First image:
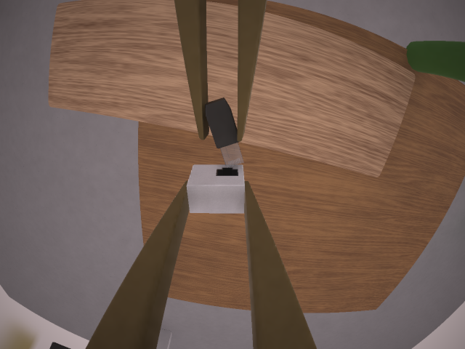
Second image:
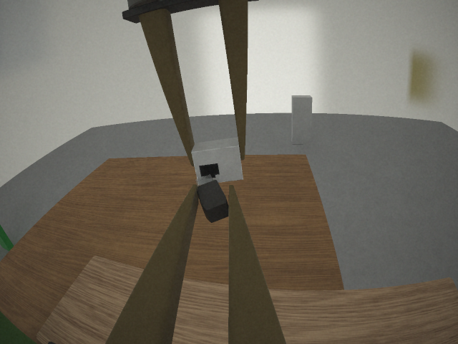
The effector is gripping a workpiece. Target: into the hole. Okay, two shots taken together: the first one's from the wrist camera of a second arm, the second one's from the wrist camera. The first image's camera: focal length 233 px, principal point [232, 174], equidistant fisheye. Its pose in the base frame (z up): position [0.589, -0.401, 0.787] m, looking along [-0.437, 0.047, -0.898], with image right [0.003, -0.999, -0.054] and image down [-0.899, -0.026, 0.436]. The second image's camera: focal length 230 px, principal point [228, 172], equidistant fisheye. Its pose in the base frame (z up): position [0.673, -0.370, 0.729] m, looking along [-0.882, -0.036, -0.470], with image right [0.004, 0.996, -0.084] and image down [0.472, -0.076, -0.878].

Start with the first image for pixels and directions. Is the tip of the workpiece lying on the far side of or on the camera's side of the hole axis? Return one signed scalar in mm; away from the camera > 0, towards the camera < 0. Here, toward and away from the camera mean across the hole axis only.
6.3
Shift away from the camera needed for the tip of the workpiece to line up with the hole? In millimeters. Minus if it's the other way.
-6.3
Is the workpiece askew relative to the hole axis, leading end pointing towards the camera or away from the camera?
towards
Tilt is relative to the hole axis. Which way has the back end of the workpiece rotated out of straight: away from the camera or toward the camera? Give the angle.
Away from the camera, 3°
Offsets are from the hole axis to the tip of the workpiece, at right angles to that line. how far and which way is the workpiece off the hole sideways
4.9 mm right
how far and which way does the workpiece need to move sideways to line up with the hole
4.9 mm left
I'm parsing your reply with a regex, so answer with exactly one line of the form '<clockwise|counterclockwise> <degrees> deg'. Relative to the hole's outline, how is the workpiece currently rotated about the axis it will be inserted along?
counterclockwise 7 deg
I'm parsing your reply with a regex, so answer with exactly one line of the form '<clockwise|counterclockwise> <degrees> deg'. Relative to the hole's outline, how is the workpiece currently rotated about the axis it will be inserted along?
counterclockwise 7 deg
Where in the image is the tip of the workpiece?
[234, 163]
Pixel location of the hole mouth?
[227, 172]
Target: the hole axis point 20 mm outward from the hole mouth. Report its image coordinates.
[226, 143]
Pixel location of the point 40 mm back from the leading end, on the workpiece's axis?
[216, 105]
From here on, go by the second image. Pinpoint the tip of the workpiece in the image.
[204, 180]
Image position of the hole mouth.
[209, 170]
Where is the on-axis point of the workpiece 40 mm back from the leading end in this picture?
[217, 210]
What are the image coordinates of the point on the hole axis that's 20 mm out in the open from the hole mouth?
[206, 182]
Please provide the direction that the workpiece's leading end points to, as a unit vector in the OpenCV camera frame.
[-0.29, -0.41, 0.87]
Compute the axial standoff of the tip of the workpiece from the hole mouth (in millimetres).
3.2 mm
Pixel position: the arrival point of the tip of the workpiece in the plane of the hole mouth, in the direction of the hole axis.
[204, 178]
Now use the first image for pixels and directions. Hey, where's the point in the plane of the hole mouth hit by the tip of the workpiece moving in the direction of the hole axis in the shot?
[234, 167]
